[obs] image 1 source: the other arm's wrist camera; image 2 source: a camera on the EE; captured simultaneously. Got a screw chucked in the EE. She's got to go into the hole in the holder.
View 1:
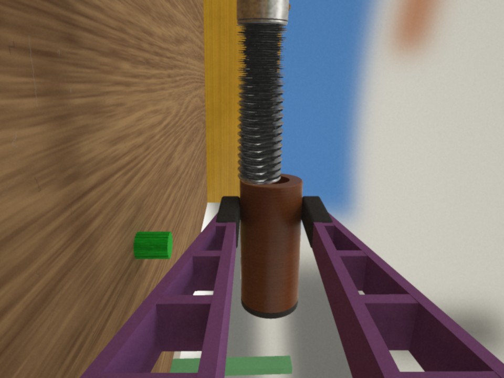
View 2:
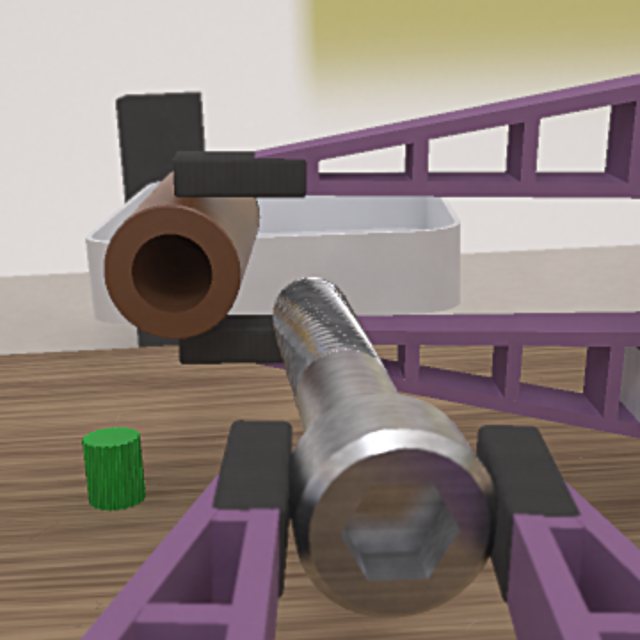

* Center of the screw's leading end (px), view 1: [259, 177]
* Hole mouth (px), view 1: [271, 179]
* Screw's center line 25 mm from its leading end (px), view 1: [260, 107]
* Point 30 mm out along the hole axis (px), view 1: [272, 111]
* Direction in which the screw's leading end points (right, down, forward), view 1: [-0.01, 0.92, 0.39]
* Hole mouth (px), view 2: [172, 273]
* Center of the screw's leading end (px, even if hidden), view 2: [310, 313]
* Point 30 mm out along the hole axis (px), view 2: [149, 312]
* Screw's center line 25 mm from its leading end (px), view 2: [325, 349]
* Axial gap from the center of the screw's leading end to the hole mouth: 8 mm
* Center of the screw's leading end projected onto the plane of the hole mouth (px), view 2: [310, 303]
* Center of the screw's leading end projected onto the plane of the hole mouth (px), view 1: [259, 197]
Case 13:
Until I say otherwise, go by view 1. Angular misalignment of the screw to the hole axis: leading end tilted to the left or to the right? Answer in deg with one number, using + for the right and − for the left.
-0.9
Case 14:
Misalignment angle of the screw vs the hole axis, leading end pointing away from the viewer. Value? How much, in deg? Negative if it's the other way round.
7.3
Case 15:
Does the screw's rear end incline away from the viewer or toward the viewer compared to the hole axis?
Toward
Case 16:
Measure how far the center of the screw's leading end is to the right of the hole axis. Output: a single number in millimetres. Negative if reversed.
-5
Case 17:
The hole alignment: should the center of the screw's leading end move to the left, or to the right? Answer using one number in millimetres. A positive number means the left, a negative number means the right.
-5
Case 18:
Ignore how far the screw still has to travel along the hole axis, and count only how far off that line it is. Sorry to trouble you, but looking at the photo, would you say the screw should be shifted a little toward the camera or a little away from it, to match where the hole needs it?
away
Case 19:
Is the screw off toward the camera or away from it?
toward
